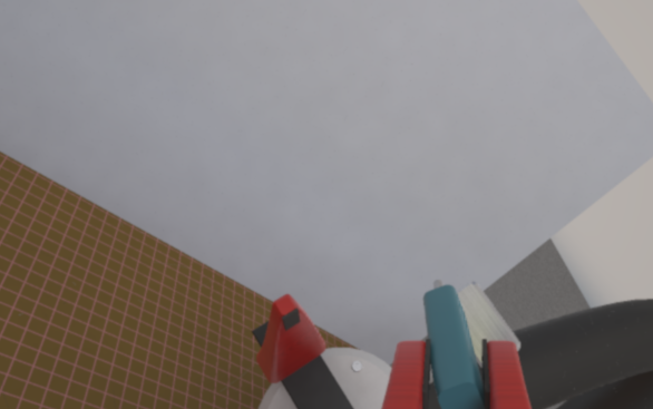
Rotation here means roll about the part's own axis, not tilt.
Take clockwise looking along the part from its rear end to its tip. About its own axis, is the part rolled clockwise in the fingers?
No
